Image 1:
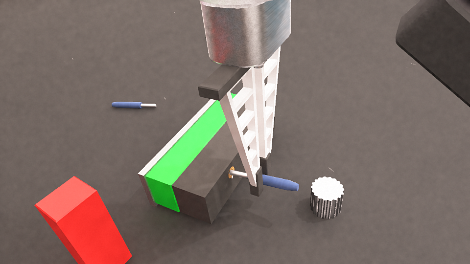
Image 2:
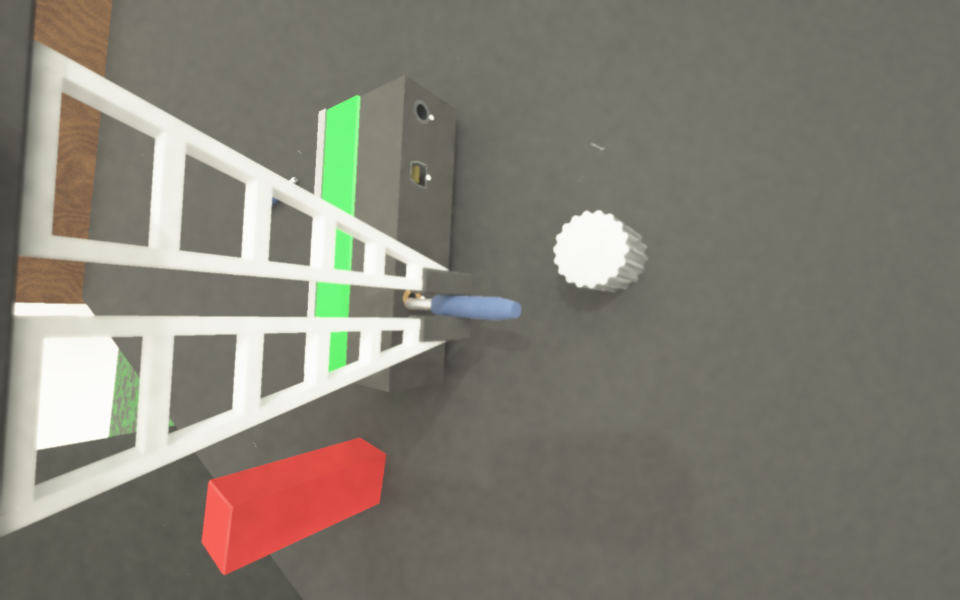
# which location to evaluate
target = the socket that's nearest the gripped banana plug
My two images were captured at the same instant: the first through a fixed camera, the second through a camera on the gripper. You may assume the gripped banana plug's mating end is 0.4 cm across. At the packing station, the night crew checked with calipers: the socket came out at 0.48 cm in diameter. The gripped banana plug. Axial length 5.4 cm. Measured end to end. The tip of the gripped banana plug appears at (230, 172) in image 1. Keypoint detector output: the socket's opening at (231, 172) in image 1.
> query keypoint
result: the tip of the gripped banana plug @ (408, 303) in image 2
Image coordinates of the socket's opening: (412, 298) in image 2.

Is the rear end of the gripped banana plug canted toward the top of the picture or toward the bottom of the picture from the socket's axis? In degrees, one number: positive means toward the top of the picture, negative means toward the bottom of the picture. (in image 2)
-1
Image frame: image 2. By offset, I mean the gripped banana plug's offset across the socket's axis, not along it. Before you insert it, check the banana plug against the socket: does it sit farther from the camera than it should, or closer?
Closer
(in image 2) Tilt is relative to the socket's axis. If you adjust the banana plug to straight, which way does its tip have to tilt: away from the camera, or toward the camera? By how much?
Toward the camera, 8 degrees
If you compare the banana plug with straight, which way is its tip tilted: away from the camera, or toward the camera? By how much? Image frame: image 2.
Away from the camera, 8 degrees
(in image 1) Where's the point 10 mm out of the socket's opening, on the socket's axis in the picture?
(243, 176)
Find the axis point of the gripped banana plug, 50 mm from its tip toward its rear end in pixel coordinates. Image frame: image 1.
(292, 186)
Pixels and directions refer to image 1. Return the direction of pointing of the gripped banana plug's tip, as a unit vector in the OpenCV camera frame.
[-0.86, -0.13, 0.50]
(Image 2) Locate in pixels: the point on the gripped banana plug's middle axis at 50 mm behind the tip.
(506, 309)
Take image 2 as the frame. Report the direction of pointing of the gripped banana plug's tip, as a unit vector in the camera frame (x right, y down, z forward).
[-0.71, -0.03, 0.70]
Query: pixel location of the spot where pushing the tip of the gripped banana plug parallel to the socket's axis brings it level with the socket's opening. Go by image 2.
(408, 303)
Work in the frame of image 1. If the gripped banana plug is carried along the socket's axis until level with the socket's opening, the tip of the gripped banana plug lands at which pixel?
(229, 172)
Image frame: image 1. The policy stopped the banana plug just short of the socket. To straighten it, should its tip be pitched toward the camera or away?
Its tip should be pitched toward the camera.
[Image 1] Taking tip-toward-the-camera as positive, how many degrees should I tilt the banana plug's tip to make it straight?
6 degrees
